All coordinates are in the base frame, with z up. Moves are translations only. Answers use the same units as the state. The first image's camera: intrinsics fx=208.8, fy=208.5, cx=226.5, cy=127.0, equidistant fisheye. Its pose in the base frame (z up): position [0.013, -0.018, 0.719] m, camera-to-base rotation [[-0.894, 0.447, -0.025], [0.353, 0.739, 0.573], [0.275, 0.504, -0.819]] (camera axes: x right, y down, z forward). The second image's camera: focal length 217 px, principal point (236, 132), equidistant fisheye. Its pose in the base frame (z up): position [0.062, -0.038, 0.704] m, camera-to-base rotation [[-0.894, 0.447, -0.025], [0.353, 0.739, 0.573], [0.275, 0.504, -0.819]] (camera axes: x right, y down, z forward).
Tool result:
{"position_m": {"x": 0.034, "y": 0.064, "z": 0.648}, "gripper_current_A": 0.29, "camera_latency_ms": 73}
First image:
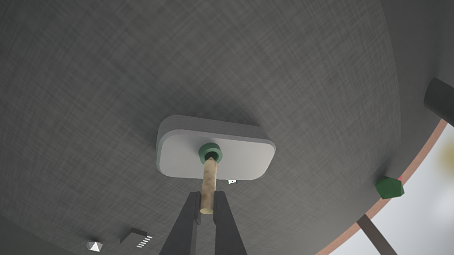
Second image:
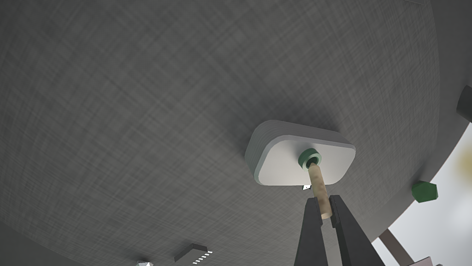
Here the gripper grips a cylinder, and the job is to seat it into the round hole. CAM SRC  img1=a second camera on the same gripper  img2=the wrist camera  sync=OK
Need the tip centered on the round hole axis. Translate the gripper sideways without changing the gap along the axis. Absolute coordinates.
{"x": 0.034, "y": 0.064, "z": 0.648}
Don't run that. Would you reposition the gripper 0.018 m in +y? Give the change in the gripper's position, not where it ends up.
{"x": 0.000, "y": 0.018, "z": 0.000}
